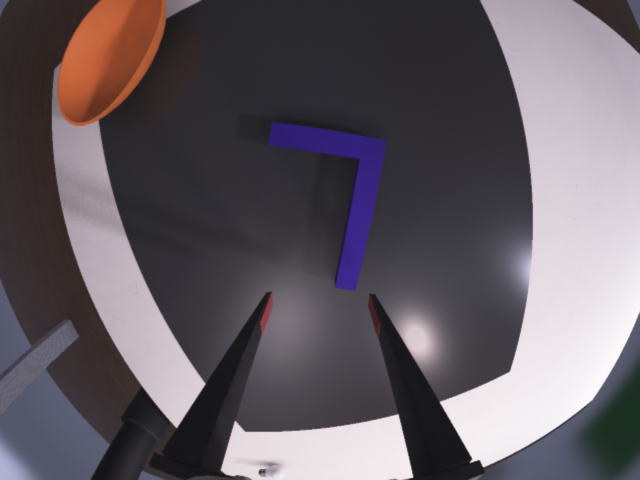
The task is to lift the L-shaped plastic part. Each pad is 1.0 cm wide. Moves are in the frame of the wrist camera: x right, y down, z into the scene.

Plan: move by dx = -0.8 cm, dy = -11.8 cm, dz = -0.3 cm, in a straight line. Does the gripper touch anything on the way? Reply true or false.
true

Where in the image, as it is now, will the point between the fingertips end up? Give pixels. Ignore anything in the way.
(308, 127)
